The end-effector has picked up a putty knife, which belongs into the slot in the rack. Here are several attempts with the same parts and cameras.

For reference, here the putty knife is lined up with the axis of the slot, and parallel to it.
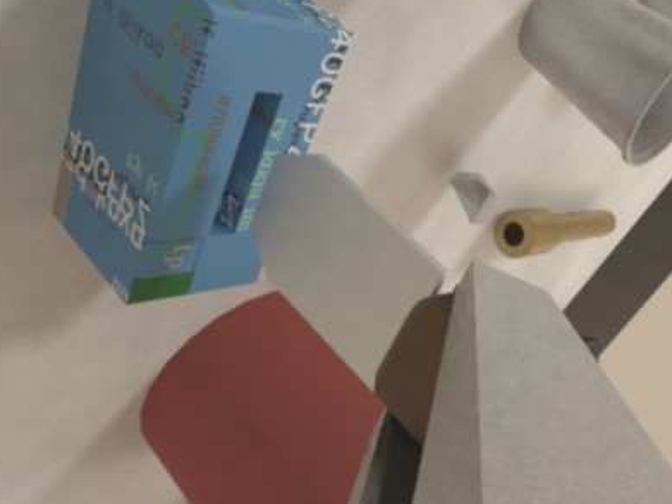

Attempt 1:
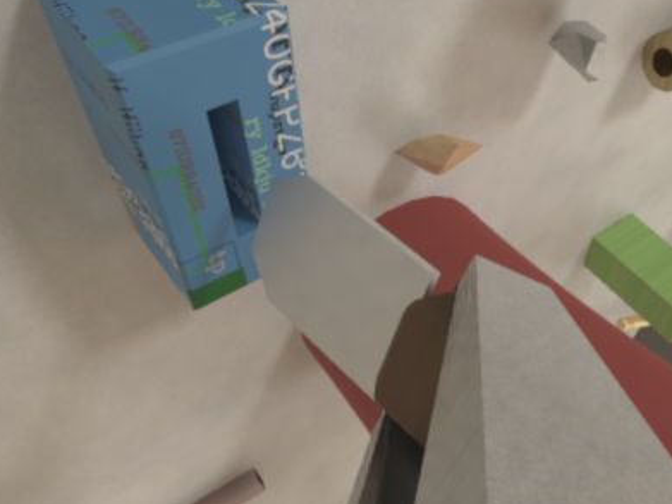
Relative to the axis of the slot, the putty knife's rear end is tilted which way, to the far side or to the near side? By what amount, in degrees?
2 degrees to the near side
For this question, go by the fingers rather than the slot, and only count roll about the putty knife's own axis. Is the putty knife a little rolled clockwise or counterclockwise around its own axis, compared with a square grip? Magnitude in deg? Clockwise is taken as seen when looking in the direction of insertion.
0 degrees
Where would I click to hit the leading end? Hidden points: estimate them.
[263, 215]
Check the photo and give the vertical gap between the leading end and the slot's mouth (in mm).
6.9
